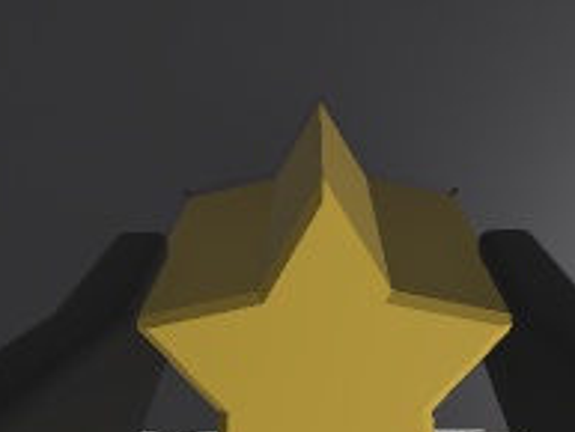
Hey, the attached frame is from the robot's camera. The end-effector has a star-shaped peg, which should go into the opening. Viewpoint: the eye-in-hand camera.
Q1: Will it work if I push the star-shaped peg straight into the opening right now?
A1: Yes. It's lined up and straight, so slide it straight in.
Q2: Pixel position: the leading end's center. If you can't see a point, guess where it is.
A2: (321, 236)
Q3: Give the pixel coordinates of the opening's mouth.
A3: (320, 233)
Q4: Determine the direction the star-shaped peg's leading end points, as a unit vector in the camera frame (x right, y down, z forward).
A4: [0.02, -0.20, 0.98]
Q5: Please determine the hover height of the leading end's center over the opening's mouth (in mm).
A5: 1.7 mm
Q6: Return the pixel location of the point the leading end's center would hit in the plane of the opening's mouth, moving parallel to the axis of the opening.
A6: (321, 233)
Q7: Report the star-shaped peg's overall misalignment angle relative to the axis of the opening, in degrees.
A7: 0°
